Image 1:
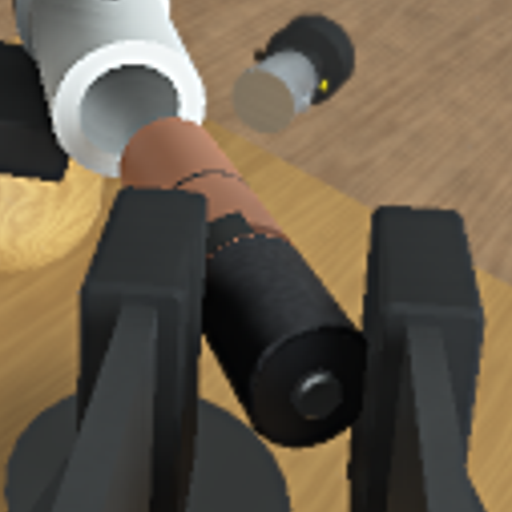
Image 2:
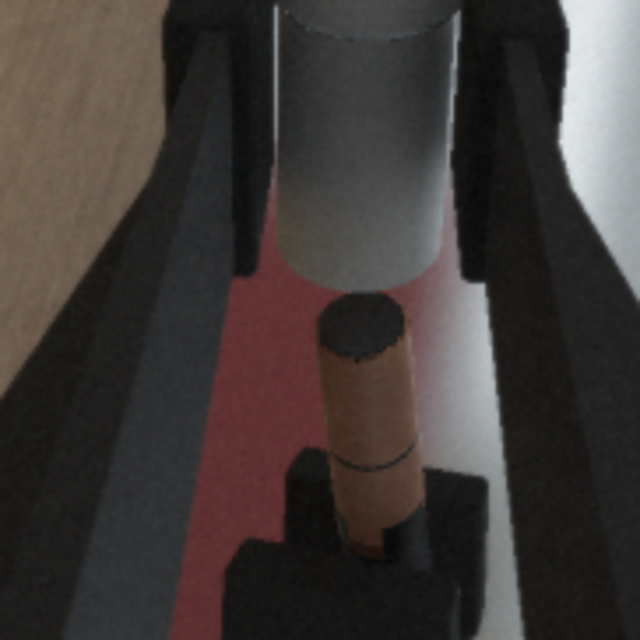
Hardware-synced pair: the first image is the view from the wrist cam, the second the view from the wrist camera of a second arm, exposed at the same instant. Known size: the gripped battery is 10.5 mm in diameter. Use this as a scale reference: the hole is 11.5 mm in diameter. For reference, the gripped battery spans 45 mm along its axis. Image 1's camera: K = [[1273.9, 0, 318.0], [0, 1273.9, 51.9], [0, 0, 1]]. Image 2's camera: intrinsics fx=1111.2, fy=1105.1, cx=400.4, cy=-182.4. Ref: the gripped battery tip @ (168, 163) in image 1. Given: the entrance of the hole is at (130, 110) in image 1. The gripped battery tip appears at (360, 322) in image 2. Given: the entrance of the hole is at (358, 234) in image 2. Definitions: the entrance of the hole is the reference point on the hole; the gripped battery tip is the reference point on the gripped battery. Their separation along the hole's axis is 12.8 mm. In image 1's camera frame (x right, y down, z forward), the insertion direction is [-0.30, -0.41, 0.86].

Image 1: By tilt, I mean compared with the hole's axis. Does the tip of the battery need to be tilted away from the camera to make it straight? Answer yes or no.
no
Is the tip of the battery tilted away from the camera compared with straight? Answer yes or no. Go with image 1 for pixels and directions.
yes
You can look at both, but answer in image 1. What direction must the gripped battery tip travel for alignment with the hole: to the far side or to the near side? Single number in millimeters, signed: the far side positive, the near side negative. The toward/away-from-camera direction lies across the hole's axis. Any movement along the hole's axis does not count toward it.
-0.5
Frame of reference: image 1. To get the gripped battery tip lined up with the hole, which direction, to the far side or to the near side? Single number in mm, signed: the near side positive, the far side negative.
0.5
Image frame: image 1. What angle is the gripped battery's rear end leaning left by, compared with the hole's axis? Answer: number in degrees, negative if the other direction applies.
-5
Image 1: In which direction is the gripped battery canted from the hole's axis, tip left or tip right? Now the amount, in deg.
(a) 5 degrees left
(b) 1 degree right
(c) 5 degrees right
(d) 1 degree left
a
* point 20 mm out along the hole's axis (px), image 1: (163, 200)
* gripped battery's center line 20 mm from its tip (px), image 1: (222, 247)
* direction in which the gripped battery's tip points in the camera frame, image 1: [-0.35, -0.30, 0.89]
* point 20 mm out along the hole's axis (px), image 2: (352, 387)
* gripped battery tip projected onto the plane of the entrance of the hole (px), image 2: (364, 223)
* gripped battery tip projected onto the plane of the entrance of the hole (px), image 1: (146, 108)
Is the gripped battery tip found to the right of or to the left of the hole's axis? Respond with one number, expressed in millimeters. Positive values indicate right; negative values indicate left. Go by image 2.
0.6
